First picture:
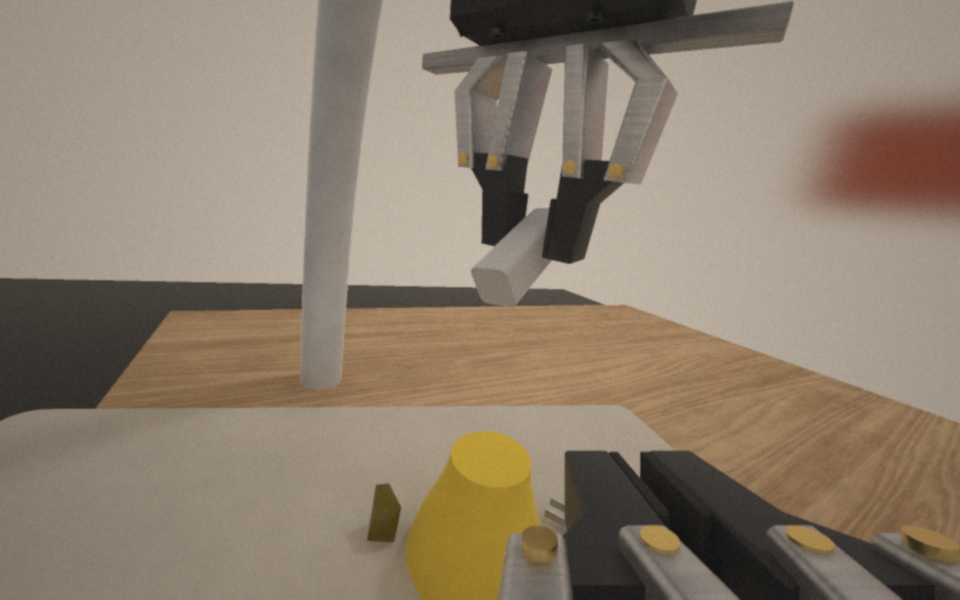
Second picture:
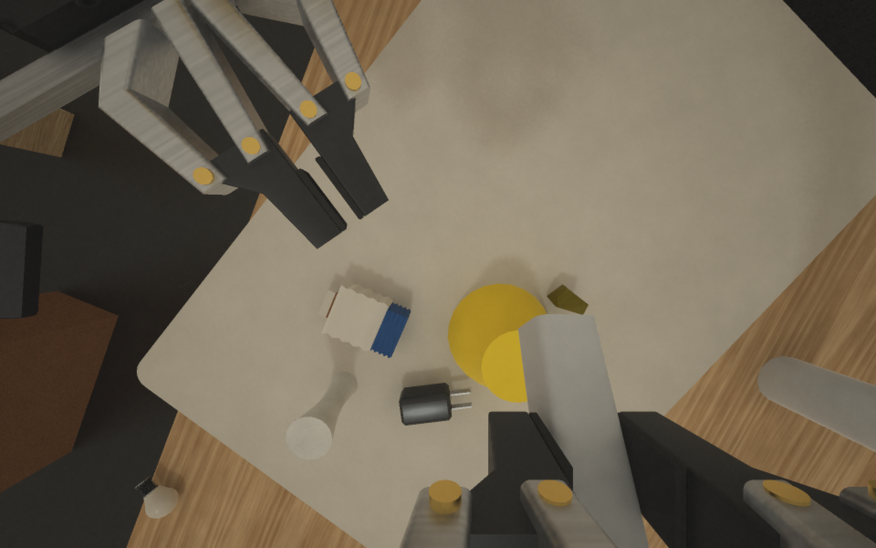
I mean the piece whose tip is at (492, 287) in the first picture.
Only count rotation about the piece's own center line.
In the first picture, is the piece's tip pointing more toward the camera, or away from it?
toward

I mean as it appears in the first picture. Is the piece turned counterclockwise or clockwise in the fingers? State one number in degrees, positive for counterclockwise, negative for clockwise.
9

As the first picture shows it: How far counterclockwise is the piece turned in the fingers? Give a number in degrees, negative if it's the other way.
9

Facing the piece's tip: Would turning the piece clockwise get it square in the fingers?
yes
